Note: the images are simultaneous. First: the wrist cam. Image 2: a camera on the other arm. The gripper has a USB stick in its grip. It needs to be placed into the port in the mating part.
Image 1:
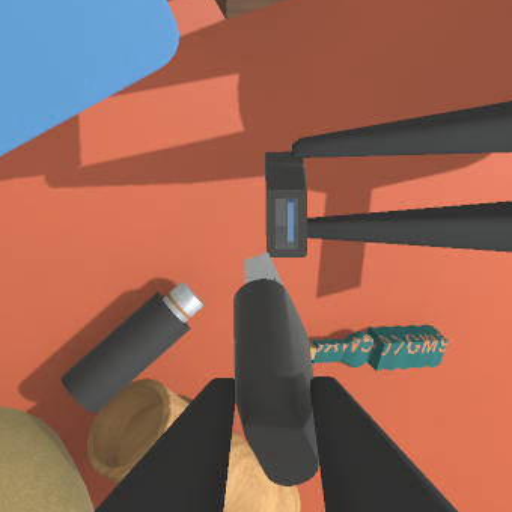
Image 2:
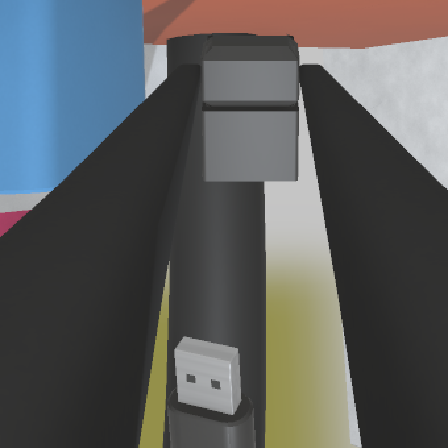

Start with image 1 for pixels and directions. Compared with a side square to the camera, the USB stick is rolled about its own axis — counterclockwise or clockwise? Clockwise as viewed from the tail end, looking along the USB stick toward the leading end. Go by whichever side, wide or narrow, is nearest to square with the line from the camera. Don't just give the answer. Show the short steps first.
Across its leading end, its midline runs from (256, 286) to (280, 278)
Square to the camera, that would run from (255, 283) to (281, 281)
So it's rolled about 18° counterclockwise
Answer: counterclockwise
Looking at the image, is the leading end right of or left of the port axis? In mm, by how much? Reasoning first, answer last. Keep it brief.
Leading end at (268, 282), port at (286, 224)
Gap along the axis ≈ 41.1 mm
Pushed straight in, it lands at (266, 188)
Its miss has a component of 18.6 px left
Scale that way ≈ 4.6 px/mm
Offset = 18.6 / 4.6 = 4.0 mm
Answer: 4.0 mm left
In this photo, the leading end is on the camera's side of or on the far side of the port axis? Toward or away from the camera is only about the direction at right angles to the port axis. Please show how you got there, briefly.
Image 1: leading end at (268, 282), port at (286, 224)
Image 2: leading end at (206, 348), port at (250, 168)
Let g be the gap along the axis, d the offset away from image 1's camera, and s the offset to the right in image 1
s ≈ -4.0 mm
In image 1 it looks 10.0 mm out along the axis: 0.44 g + 0.9 d + 0.02 s = 10.0
In image 2 it looks 34.2 mm out along the axis: 0.88 g + 0.01 d + 0.47 s = 34.2
Solving: g = 41.1 mm, d = -8.9 mm
Answer: camera's side
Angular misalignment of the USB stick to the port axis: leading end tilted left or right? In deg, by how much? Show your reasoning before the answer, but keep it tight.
Leading end at (268, 282)
30 mm back along its center line: (277, 388)
If it were straight, that would be at (270, 381)
The difference has a component of 6.4 px right
At about 6.7 px/mm, that's 6.4 / 6.7 = 1.0 mm
Its tail end leans asin(1.0 / 30) = 2° that way, so its leading end points left
Answer: 2 degrees left
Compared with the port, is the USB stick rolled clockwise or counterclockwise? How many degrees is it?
21 degrees counterclockwise
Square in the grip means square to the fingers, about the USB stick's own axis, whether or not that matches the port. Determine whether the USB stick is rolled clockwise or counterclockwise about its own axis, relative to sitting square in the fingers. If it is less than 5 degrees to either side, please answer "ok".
counterclockwise
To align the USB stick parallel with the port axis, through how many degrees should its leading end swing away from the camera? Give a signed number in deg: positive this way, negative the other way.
+3
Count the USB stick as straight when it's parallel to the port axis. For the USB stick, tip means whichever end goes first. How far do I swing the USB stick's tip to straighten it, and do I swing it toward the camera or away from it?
3°, away from the camera
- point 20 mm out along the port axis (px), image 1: (289, 267)
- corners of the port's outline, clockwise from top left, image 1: (275, 198), (298, 198), (297, 249), (275, 249)
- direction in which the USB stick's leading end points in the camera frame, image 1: [-0.07, -0.52, 0.85]
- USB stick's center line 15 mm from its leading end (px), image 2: (210, 414)
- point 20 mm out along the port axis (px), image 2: (250, 267)
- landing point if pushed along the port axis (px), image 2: (203, 157)
